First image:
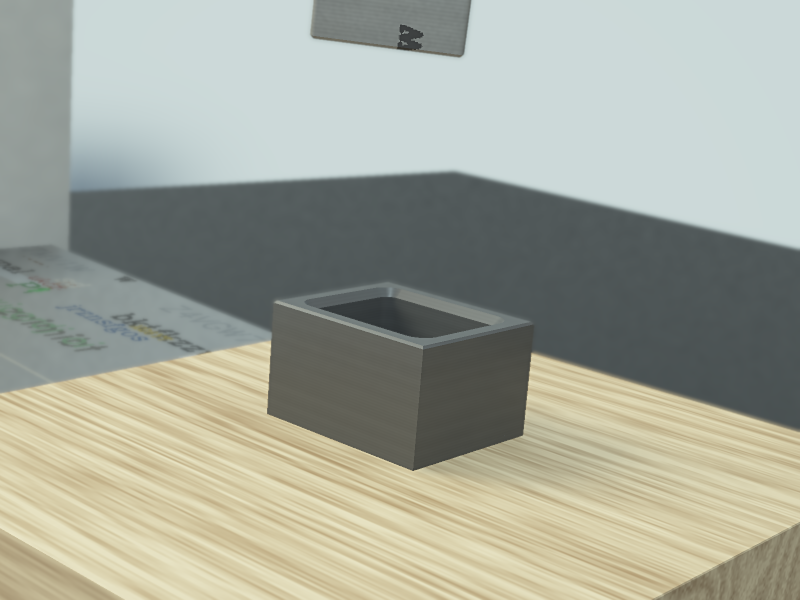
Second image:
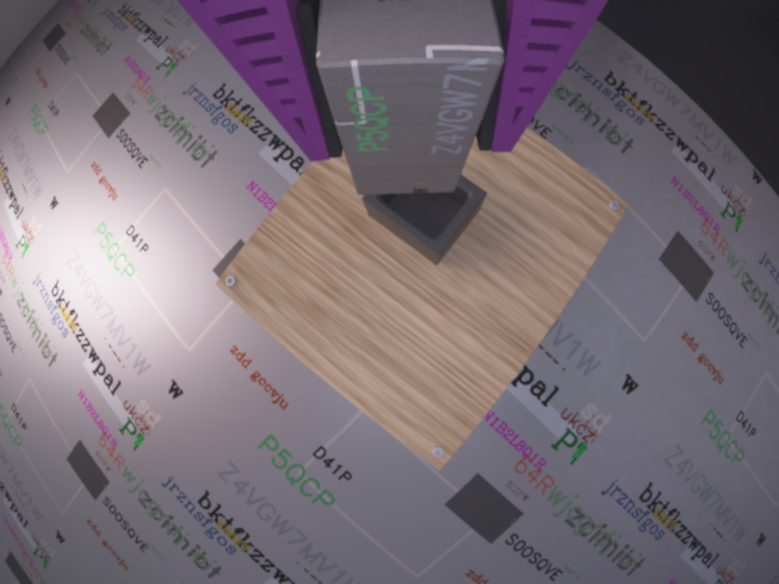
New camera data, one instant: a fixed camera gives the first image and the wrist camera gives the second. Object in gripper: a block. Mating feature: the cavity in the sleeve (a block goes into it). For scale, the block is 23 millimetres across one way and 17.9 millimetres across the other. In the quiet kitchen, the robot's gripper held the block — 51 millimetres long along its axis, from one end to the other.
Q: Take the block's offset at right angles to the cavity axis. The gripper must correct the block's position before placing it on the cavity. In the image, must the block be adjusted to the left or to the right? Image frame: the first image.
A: To the right

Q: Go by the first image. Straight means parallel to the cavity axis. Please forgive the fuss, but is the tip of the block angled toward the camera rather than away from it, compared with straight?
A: No

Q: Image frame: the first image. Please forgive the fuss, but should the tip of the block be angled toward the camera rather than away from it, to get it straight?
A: Yes

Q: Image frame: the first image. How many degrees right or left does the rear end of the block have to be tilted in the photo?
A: 3° left.

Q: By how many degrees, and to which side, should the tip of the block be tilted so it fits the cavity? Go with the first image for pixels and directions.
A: 3° to the right

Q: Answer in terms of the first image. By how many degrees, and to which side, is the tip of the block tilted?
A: 3° to the left

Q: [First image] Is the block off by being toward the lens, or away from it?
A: Toward the lens, 6.3 mm.
